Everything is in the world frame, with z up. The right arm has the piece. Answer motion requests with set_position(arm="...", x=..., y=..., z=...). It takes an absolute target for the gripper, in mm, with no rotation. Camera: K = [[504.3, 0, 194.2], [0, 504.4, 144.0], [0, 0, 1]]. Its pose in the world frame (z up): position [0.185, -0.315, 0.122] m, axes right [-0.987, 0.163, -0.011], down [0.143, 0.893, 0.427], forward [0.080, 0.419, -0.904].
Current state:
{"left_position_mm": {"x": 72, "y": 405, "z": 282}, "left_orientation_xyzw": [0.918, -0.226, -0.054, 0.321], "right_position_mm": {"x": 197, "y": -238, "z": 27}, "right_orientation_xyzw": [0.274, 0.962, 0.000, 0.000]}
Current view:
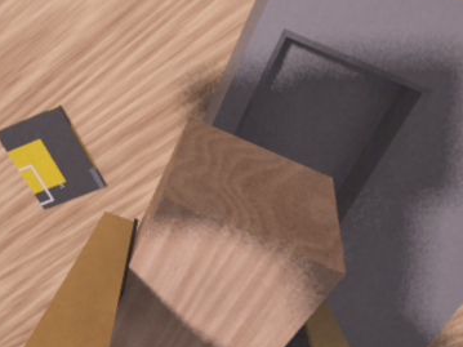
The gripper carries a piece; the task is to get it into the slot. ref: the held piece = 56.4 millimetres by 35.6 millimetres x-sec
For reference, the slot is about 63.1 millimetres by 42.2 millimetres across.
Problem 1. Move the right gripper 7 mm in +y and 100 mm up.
set_position(arm="right", x=197, y=-231, z=127)

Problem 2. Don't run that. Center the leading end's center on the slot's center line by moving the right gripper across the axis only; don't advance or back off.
set_position(arm="right", x=169, y=-240, z=27)
